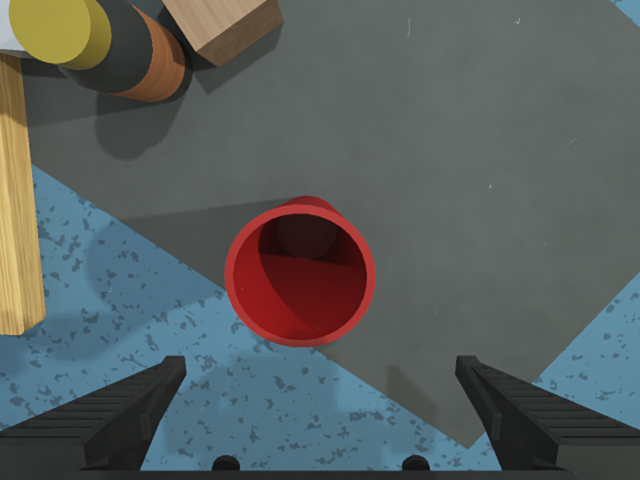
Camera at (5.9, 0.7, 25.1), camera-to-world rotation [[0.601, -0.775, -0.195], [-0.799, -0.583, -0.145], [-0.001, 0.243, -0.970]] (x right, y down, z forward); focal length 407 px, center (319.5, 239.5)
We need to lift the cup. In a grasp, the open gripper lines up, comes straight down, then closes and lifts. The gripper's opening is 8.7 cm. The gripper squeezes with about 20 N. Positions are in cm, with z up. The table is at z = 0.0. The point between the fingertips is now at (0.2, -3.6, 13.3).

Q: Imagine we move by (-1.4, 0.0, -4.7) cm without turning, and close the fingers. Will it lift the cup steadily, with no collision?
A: No.

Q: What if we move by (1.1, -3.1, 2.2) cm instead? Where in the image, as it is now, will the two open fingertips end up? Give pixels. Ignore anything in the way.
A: (277, 440) and (593, 440)

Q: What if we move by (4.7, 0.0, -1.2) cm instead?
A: (276, 243) and (539, 243)
